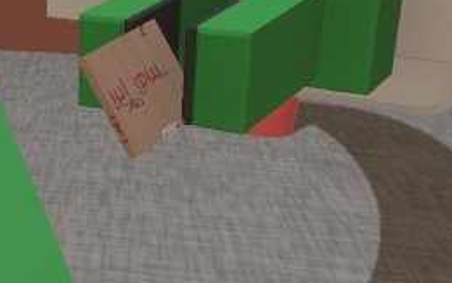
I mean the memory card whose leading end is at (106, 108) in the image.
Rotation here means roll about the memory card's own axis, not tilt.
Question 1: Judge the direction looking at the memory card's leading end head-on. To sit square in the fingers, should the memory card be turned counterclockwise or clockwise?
Clockwise

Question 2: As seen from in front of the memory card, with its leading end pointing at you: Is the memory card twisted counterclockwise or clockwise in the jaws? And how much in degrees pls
Counterclockwise, 32°

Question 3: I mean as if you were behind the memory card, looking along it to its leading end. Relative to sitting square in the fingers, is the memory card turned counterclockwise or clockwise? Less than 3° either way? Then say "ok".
Clockwise

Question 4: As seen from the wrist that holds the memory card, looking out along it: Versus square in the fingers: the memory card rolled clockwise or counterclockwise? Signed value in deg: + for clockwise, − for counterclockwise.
32
